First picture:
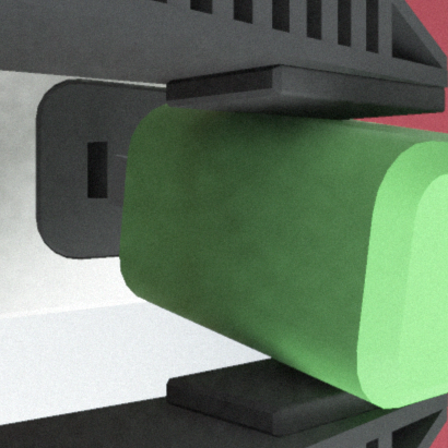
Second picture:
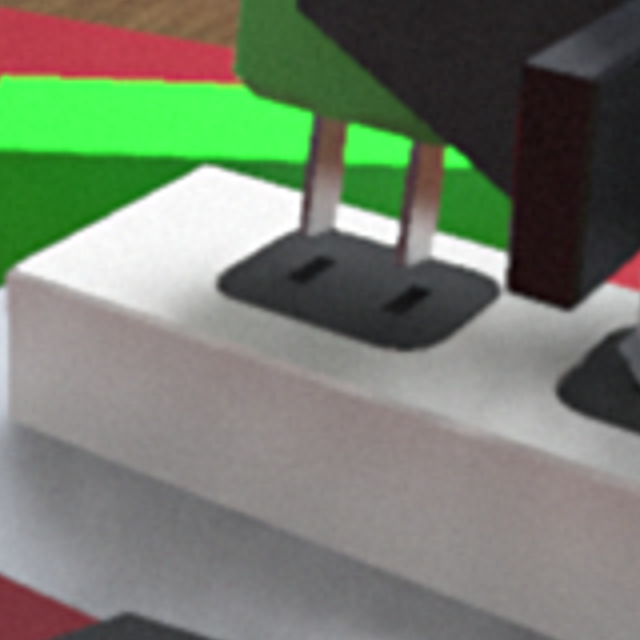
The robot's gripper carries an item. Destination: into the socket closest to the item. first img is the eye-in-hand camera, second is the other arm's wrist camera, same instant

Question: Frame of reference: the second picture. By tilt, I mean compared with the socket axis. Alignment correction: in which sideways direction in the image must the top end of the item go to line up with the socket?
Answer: Left
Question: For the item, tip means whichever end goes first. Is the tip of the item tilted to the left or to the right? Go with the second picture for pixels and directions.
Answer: The tip is tilted to the left.
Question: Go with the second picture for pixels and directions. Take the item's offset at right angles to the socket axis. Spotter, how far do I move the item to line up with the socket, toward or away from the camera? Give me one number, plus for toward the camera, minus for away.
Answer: +1 mm
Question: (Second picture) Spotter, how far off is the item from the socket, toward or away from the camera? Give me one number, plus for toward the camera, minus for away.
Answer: -1 mm
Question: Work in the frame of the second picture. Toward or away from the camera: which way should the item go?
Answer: Toward the camera
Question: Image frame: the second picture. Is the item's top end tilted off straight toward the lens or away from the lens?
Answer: Away from the lens, 8 degrees.
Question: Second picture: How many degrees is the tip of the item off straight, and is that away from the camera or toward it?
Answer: 8°, toward the camera
